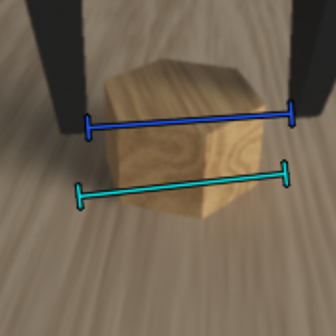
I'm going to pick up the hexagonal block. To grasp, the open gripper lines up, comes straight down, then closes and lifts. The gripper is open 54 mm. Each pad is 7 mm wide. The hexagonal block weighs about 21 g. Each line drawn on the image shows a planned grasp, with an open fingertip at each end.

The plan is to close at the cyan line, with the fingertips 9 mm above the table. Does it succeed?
No
